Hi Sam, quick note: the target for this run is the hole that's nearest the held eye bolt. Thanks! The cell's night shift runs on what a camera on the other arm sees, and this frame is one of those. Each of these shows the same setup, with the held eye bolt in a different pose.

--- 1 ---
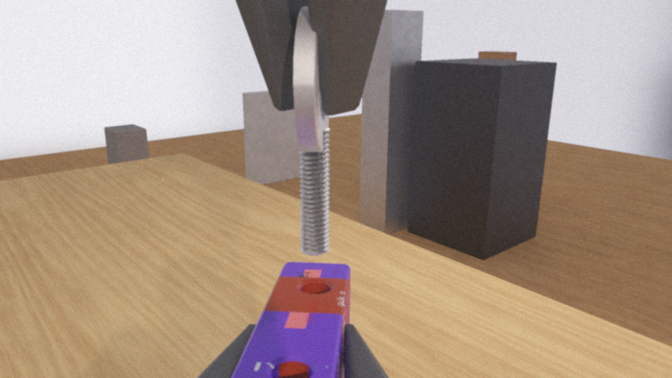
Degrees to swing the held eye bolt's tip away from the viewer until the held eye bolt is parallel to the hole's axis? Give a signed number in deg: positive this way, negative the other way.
0

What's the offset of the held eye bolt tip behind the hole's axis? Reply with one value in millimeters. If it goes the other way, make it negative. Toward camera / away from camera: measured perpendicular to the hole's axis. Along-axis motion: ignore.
2

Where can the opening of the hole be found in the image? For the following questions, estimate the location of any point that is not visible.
(315, 286)

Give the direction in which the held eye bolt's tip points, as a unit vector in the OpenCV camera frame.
[-0.01, 0.97, 0.24]

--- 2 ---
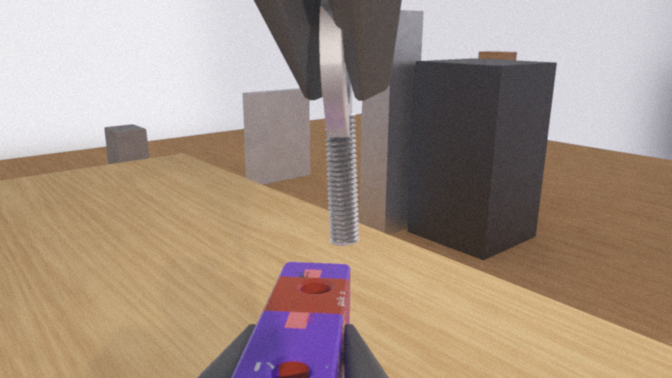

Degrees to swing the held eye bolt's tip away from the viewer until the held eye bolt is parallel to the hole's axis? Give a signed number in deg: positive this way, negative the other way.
2

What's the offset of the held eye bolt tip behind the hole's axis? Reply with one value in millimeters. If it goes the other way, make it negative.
-2

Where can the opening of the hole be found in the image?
(315, 286)

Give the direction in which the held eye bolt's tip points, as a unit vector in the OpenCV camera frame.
[0.04, 0.98, 0.21]

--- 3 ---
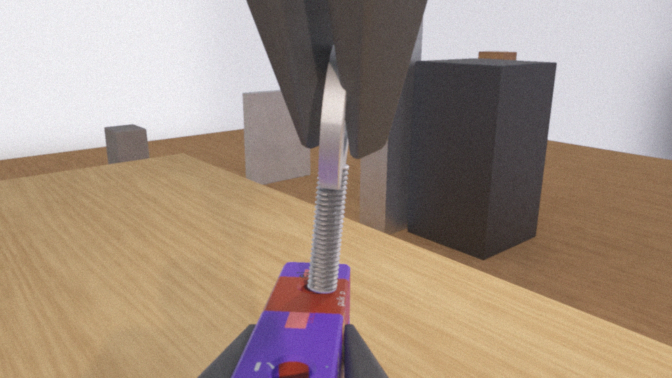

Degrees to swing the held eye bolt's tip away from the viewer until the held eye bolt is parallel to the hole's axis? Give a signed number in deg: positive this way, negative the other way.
2

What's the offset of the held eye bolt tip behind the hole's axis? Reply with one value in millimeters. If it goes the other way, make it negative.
-3

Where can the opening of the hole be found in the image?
(315, 286)

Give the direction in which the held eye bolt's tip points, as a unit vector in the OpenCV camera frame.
[-0.10, 0.97, 0.21]

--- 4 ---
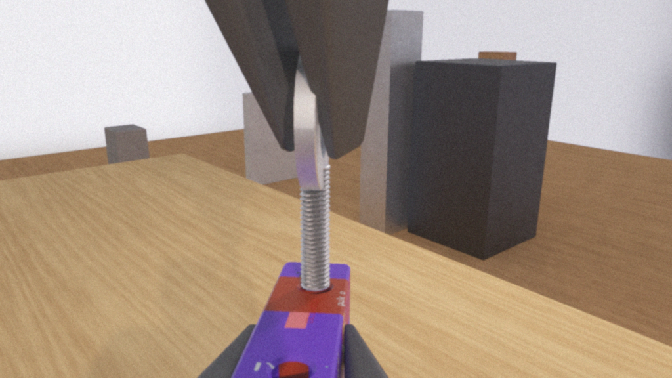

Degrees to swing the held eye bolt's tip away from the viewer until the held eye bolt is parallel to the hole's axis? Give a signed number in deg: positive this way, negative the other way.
0

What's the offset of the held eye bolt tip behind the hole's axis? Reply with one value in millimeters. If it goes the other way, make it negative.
0

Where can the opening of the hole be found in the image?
(315, 286)

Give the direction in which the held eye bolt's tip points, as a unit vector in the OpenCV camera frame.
[-0.01, 0.97, 0.24]

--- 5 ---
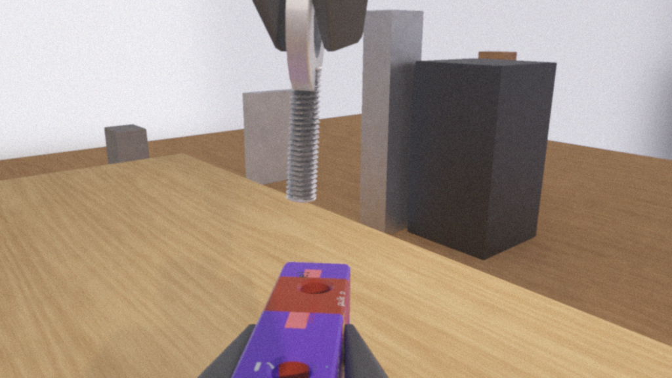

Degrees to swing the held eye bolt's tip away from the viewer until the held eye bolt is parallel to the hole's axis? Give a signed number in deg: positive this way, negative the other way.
-1

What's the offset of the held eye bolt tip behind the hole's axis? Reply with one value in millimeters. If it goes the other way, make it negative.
-1

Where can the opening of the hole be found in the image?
(315, 286)

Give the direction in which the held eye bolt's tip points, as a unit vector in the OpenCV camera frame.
[-0.06, 0.97, 0.25]

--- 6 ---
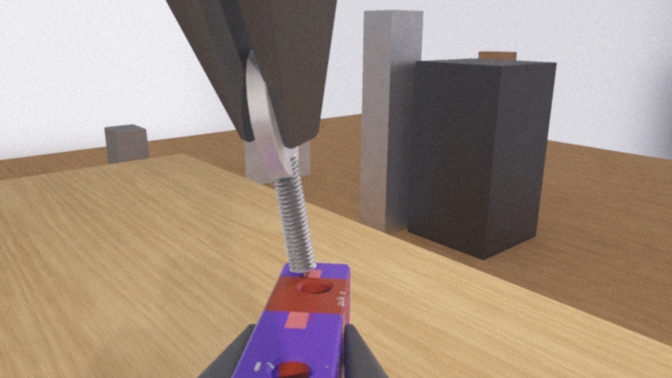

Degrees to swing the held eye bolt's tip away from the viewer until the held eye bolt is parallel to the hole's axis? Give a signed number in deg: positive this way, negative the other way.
2

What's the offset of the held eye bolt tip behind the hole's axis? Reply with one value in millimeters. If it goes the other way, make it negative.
11

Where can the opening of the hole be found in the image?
(315, 286)

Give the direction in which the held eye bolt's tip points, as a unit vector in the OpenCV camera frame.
[0.15, 0.96, 0.22]

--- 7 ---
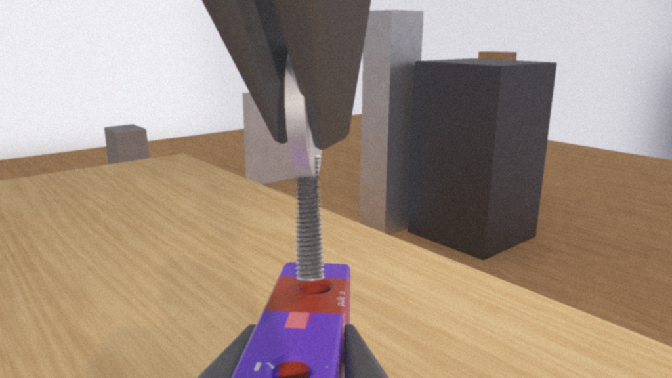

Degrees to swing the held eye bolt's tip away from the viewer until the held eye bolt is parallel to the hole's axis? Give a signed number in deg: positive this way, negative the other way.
14

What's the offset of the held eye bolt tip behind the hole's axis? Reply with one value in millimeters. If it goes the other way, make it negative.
1

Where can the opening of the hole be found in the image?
(315, 286)

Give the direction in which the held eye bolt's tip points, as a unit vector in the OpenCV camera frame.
[0.03, 1.00, 0.00]

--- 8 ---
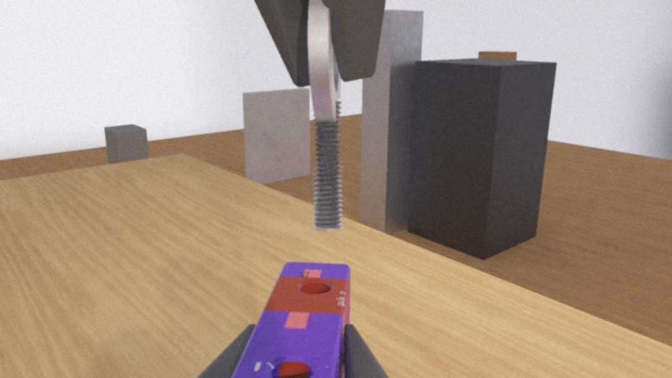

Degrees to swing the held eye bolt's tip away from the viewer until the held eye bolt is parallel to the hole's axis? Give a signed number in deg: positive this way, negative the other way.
10

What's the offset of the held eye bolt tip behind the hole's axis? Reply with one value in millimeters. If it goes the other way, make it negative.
-1

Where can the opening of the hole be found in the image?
(315, 286)

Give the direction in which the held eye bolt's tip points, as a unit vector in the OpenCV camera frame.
[0.01, 1.00, 0.07]
